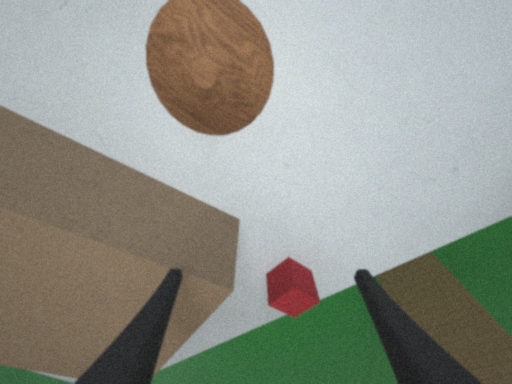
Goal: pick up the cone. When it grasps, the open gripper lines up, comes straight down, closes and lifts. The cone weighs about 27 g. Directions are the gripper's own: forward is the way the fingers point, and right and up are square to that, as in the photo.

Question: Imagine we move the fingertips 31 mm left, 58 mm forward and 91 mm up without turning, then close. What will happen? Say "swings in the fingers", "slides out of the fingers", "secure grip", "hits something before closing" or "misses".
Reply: slides out of the fingers
